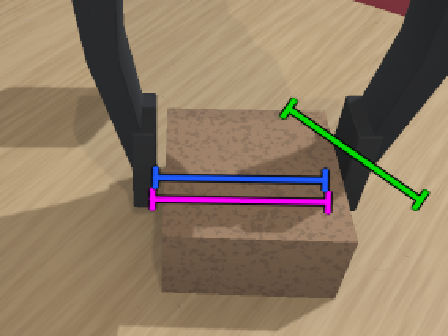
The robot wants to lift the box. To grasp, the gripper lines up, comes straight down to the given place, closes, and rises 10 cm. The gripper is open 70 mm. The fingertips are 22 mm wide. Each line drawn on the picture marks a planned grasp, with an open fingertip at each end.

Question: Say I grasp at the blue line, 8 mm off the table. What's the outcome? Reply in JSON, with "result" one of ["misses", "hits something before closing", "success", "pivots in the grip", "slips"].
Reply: {"result": "success"}
